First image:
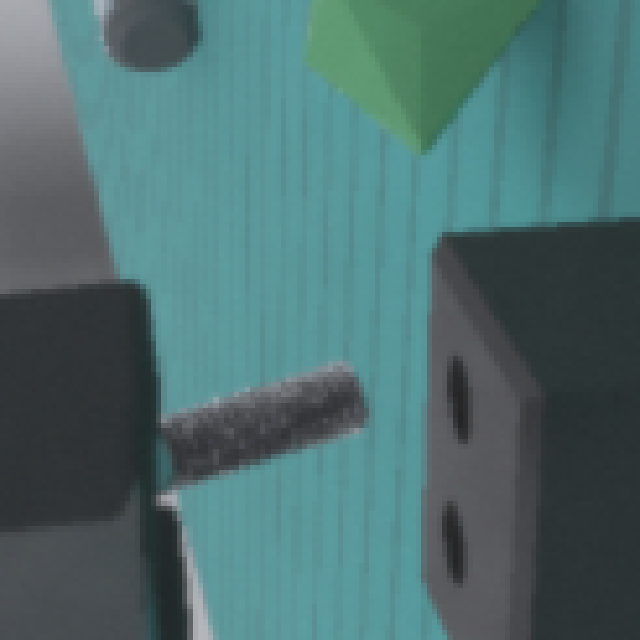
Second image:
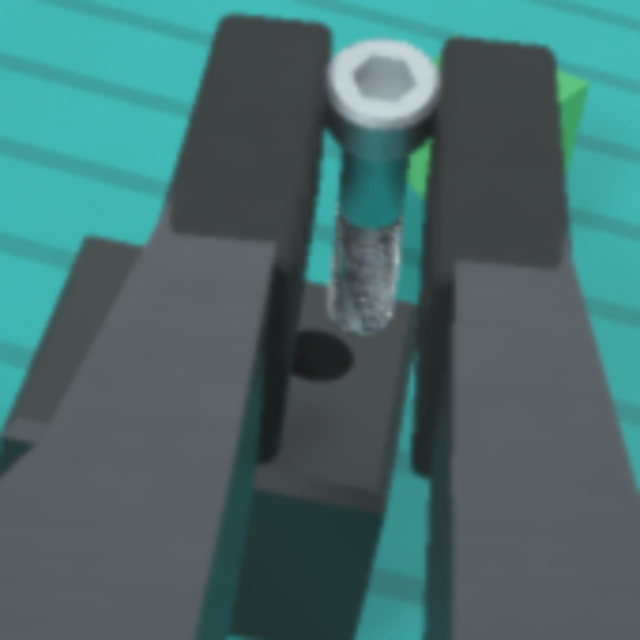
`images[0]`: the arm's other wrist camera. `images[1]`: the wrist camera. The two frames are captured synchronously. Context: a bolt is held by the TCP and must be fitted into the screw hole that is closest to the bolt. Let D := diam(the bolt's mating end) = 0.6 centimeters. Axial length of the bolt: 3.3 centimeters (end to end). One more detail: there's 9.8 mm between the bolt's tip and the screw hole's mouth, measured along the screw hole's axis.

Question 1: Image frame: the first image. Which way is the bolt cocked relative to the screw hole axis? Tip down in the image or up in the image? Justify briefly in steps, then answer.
Tip at (351, 396)
10 mm back along its center line: (237, 432)
If it were straight, that would be at (225, 408)
The difference has a component of 24.9 px down in the image
At about 12.84 px/mm, that's 24.9 / 12.84 = 1.9 mm
Its tail end leans asin(1.9 / 10) = 11° that way, so its tip points up in the image
=> Up
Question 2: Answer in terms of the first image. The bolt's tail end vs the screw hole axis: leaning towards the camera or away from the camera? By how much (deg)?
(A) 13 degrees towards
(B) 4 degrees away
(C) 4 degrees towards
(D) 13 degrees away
A
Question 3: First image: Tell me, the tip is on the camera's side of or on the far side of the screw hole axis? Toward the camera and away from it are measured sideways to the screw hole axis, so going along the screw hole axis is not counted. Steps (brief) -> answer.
The first image: tip at (351, 396), screw hole at (459, 399)
The second image: tip at (360, 309), screw hole at (315, 355)
Let g be the gap along the axis, d the offset away from the first image's camera, and s the offset downward in the first image
s ≈ -1.1 mm
In the first image it looks 8.4 mm out along the axis: 0.97 g + 0.24 d = 8.4
In the second image it looks 3.1 mm across the axis (right is positive): -0.47 d - 0.88 s = 3.1
Solving: g = 9.8 mm, d = -4.5 mm
=> Camera's side
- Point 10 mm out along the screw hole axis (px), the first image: (339, 410)
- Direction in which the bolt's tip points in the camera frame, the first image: [0.89, -0.27, 0.36]
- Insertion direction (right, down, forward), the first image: [0.98, -0.09, 0.15]
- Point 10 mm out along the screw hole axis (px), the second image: (332, 276)
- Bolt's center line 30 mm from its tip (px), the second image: (381, 106)
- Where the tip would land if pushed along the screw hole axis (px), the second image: (342, 387)
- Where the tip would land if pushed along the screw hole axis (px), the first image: (472, 384)
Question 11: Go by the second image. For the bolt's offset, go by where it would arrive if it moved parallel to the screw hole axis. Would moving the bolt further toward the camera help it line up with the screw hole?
No
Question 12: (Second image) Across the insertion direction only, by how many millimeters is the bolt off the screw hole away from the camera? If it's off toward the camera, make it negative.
-3.7 mm
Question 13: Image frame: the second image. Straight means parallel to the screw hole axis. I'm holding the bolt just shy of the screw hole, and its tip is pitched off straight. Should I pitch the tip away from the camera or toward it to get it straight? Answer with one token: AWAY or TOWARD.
TOWARD
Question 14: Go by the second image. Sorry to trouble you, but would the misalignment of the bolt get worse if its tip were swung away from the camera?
Yes
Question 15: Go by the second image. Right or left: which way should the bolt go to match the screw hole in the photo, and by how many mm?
Left, 3.2 mm
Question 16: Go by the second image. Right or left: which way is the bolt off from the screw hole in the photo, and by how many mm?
Right, 3.2 mm
